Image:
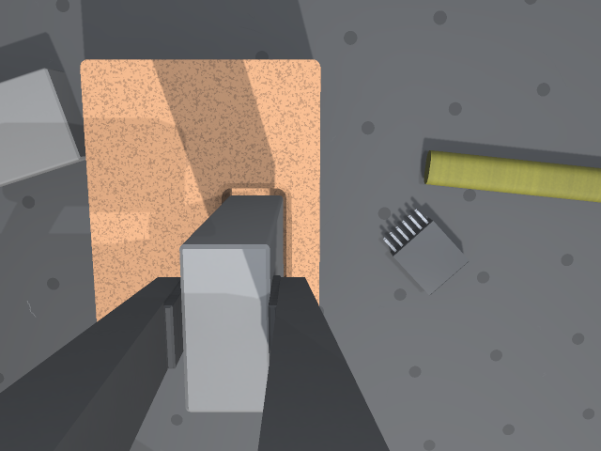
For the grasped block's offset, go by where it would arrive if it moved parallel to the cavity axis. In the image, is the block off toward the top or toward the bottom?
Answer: Top
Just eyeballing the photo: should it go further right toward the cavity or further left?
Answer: It should go further left.
